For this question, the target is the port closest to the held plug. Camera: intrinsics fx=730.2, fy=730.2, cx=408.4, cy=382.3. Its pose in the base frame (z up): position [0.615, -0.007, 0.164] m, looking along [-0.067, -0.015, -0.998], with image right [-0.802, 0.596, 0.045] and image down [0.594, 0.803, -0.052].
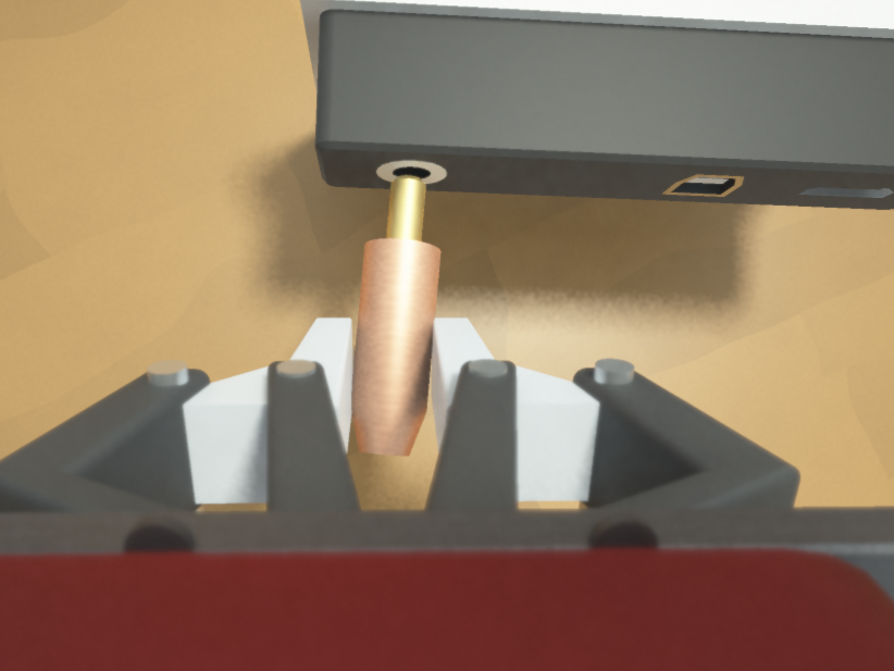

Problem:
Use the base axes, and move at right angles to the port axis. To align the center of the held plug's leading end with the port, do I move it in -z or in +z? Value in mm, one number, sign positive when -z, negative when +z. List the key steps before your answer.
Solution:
Move right ≈ 0.4 mm, along [-0.78, 0.62, 0.04]
Move away from the camera ≈ 1.0 mm, along [-0.03, 0.02, -1.00]
z: 0.4 × 0.04 + 1.0 × -1.0 = -1.0 mm
=> +1.0
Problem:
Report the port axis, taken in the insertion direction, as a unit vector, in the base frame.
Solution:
[-0.62, -0.79, 0.00]
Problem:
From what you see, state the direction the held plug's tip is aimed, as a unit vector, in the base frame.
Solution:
[-0.67, -0.75, 0.00]
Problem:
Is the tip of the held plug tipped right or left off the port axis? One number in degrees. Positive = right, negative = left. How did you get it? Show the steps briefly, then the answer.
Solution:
Tip at [409, 179]
30 mm back along its center line: [391, 369]
If it were straight, that would be at [403, 370]
The difference has a component of 11.7 px left
At about 6.47 px/mm, that's 11.7 / 6.47 = 1.8 mm
Its rear end leans asin(1.8 / 30) = 3° that way, so its tip points right
=> +3
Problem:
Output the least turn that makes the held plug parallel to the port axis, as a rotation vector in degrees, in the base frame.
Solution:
[0, 0, 3]
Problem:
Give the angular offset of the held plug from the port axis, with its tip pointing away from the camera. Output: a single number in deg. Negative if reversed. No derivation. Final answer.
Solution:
0
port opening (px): [411, 173]
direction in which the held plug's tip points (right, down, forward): [0.09, -0.99, 0.06]
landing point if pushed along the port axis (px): [409, 170]
